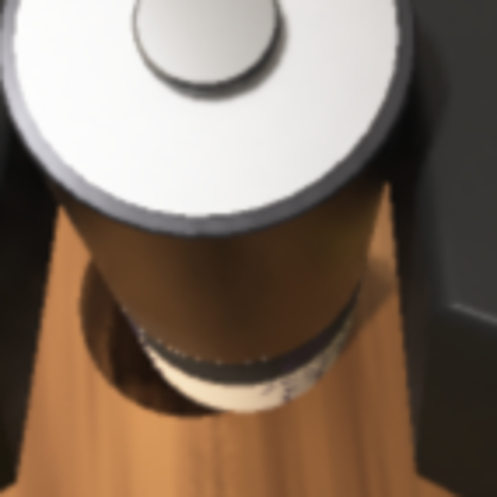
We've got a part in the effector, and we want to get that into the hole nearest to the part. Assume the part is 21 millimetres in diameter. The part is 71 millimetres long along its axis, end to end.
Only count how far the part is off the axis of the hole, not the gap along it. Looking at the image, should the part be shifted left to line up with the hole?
Yes
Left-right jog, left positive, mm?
5.2 mm
